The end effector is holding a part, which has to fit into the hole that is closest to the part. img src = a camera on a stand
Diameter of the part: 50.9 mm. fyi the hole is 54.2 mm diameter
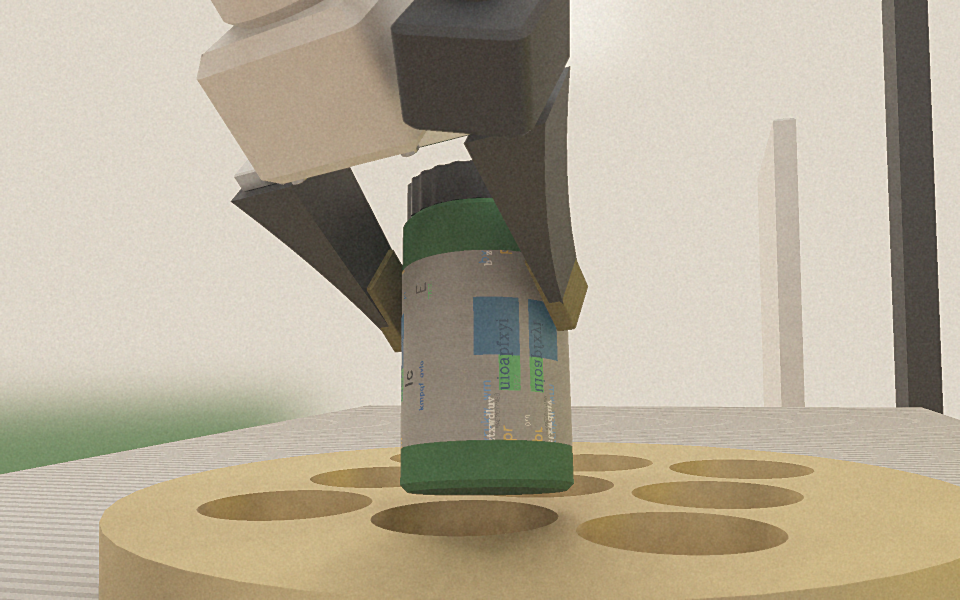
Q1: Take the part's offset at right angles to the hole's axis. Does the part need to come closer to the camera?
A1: Yes.

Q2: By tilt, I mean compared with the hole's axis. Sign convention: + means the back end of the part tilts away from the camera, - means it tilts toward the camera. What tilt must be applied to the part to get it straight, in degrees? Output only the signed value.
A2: -12

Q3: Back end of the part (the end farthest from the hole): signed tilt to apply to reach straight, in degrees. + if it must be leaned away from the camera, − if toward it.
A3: -12°

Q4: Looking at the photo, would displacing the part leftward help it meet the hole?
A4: Yes

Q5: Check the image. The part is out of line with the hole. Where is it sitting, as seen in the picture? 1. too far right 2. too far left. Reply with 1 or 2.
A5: 1
